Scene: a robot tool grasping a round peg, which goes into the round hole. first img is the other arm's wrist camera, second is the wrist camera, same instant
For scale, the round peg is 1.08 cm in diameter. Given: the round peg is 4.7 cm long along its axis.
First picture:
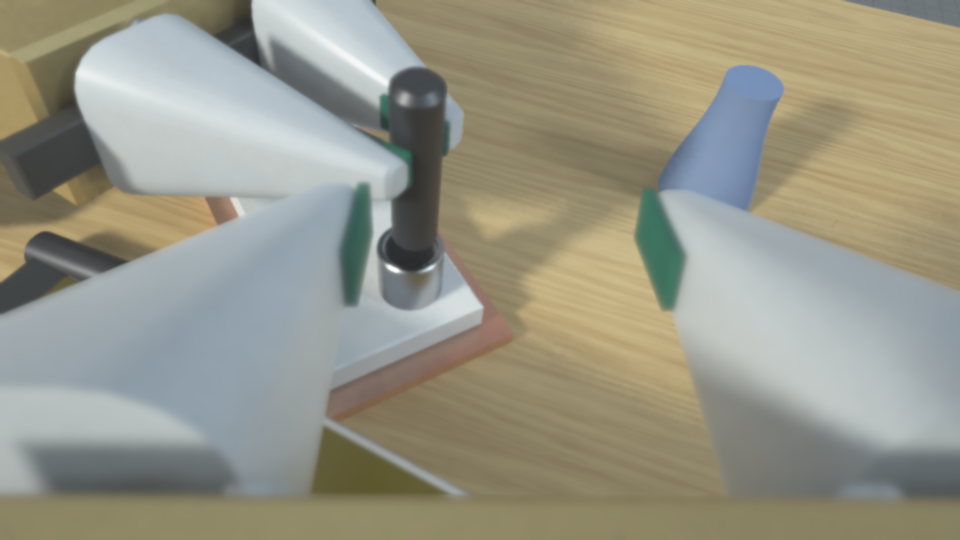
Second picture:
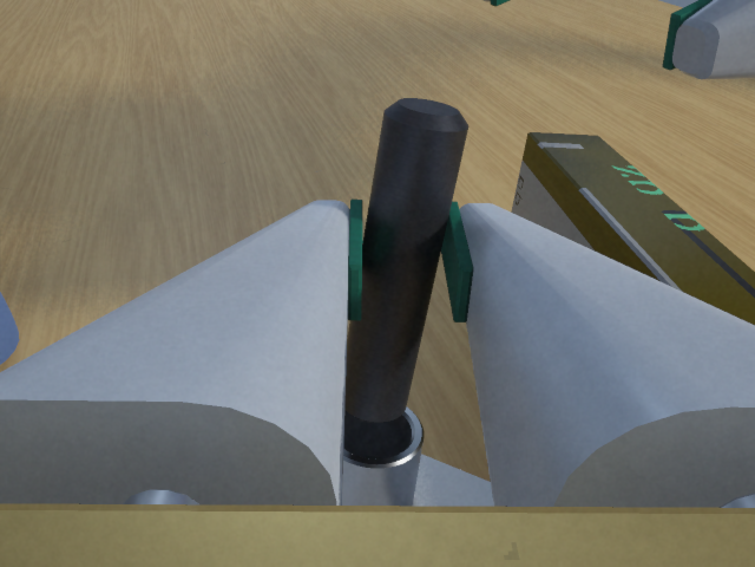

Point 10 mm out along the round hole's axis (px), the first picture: (410, 218)
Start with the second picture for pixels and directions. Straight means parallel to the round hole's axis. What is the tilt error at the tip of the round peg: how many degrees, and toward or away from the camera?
4° toward the camera
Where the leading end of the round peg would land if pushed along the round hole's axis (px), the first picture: (414, 246)
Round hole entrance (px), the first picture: (410, 246)
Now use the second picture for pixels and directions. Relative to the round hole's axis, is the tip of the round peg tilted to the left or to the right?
Left
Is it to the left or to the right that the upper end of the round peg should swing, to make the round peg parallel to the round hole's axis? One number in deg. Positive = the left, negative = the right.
4
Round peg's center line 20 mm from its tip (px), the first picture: (415, 180)
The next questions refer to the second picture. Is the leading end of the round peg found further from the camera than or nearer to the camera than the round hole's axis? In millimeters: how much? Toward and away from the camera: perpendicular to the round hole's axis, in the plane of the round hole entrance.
1 mm further
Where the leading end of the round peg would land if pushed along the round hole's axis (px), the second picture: (369, 424)
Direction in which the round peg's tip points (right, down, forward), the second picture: [-0.16, 0.87, 0.46]
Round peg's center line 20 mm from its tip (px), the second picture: (392, 296)
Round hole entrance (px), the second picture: (373, 427)
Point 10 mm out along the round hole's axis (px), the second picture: (378, 378)
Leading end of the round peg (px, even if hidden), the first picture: (414, 235)
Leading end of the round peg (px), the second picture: (370, 406)
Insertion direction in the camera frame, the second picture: [-0.09, 0.85, 0.52]
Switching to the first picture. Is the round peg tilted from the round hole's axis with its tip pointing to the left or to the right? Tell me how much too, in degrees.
0°
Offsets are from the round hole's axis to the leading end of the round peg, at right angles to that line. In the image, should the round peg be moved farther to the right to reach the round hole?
No
